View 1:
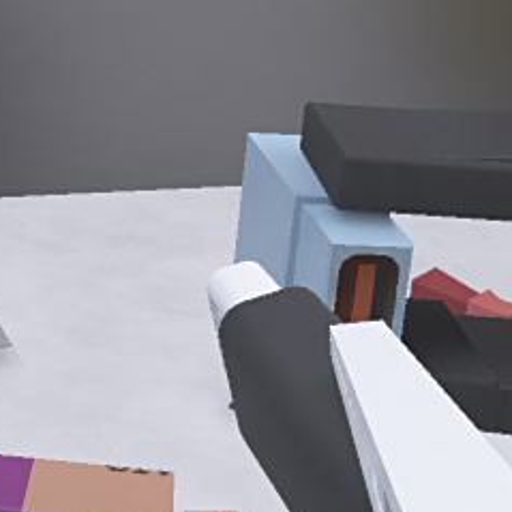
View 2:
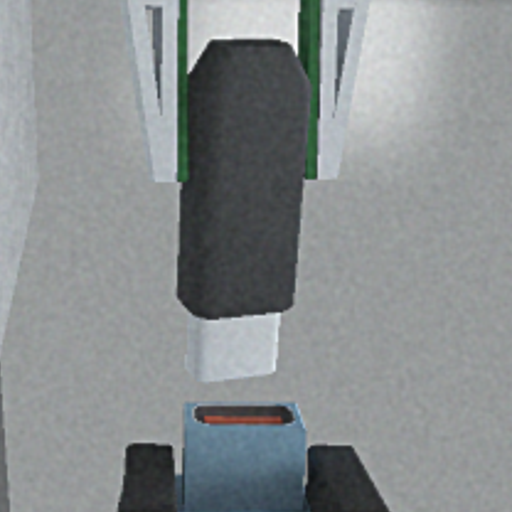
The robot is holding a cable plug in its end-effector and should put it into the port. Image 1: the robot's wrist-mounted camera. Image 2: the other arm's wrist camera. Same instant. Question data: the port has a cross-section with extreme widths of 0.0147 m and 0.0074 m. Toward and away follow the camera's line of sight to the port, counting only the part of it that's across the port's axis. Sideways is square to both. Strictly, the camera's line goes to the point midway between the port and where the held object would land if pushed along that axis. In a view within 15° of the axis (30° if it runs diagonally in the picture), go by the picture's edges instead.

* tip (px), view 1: (243, 320)
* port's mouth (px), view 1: (363, 312)
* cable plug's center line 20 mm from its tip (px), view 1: (306, 401)
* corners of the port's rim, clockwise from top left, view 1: (340, 252), (401, 255), (385, 370), (325, 368)
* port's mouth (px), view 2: (243, 414)
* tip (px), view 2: (230, 369)
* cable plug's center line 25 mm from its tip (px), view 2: (239, 224)
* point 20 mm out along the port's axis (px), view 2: (247, 285)
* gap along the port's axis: 1.6 mm
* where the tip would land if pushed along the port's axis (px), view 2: (230, 378)
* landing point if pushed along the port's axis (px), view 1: (240, 314)
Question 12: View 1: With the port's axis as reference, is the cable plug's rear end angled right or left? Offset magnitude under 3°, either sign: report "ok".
right
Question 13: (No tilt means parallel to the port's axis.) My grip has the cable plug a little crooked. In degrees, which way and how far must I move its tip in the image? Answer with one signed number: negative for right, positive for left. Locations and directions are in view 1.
-6°
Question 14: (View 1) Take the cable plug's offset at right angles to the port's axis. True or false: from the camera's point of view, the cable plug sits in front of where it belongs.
True
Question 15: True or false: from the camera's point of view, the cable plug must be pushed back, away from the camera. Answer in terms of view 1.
True
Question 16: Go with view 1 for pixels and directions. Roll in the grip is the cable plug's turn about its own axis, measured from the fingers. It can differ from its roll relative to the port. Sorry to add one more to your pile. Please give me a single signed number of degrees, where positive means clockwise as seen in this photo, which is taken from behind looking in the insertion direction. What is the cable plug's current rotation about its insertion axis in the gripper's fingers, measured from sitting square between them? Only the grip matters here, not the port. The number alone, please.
-7
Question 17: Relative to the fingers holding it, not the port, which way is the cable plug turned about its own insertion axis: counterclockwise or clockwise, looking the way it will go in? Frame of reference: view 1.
Counterclockwise
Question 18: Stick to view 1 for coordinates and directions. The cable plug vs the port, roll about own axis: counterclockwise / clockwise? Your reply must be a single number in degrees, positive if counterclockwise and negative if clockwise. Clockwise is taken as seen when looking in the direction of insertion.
17
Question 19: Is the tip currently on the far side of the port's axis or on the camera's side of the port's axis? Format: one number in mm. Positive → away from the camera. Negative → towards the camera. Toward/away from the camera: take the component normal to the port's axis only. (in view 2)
14.7
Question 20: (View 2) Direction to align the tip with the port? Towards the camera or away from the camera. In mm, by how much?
14.7 mm towards
